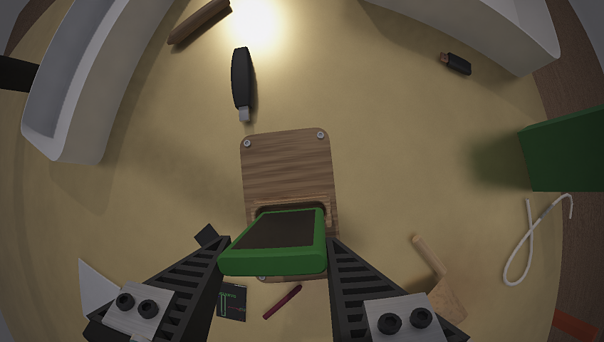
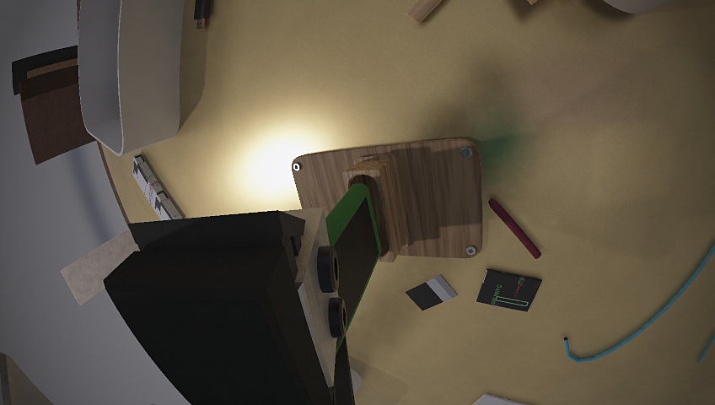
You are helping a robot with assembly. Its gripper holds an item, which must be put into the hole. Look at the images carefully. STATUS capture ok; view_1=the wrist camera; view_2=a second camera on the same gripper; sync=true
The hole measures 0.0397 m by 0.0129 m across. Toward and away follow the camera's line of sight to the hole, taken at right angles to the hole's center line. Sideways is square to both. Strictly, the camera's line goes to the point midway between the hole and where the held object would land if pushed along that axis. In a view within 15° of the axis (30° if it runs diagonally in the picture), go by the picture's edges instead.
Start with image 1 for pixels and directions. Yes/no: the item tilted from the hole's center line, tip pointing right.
Yes

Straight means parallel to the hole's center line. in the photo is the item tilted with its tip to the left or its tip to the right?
right

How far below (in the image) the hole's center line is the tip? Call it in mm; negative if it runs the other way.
0.0

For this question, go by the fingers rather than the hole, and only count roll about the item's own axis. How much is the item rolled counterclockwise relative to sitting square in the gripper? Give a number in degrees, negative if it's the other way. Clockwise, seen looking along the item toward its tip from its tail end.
6

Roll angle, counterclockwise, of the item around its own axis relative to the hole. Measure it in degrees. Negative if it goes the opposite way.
0

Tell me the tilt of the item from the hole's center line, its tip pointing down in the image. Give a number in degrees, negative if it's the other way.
-7

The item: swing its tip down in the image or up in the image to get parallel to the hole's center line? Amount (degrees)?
7° down

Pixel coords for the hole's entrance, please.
[290, 215]

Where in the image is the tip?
[291, 216]

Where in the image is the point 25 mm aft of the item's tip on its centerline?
[284, 230]

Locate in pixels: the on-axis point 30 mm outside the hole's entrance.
[286, 225]

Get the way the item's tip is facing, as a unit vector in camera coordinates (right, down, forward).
[0.07, -0.07, 1.00]

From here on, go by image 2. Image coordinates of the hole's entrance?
[369, 219]

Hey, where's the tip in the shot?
[367, 220]

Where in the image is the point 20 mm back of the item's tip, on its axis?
[352, 247]

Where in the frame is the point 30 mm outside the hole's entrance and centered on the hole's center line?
[335, 256]

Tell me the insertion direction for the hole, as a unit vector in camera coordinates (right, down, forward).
[0.42, -0.39, 0.82]

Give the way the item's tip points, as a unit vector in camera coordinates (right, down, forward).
[0.31, -0.45, 0.84]

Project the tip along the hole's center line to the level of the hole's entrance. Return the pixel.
[369, 218]

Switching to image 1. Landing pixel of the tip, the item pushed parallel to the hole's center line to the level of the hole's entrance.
[291, 216]

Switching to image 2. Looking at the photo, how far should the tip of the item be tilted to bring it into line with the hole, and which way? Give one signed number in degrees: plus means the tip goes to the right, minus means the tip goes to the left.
7°
